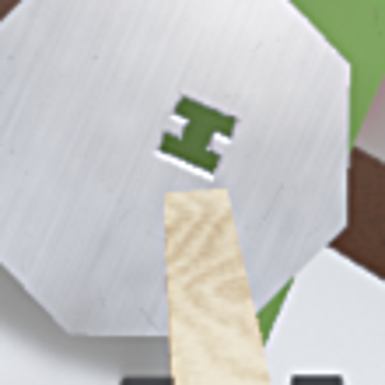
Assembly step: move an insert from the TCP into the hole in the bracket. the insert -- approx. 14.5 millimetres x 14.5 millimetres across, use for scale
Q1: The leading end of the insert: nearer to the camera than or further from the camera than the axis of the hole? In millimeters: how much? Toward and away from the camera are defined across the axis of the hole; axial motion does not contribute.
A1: further, 12 mm

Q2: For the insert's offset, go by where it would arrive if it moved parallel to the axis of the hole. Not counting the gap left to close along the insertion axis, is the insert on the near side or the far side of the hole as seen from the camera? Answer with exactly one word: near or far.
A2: far

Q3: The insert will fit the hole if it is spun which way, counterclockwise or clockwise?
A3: clockwise

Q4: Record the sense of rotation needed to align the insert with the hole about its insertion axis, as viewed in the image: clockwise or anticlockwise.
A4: clockwise

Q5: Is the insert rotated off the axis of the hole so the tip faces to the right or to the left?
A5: left

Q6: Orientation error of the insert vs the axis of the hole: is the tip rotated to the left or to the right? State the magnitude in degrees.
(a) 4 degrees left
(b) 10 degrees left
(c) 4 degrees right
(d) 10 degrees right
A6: b

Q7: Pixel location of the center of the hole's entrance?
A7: (196, 136)

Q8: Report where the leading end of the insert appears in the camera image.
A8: (195, 221)

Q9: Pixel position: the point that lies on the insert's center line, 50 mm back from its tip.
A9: (211, 341)

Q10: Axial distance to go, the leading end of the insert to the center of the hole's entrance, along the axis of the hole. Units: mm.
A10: Hard to tell at this size: about 18 to 43 mm. A closer look would help.

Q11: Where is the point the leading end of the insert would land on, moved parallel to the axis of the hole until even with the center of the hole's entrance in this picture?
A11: (205, 186)

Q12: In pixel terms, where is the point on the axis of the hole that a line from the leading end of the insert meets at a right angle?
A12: (185, 165)
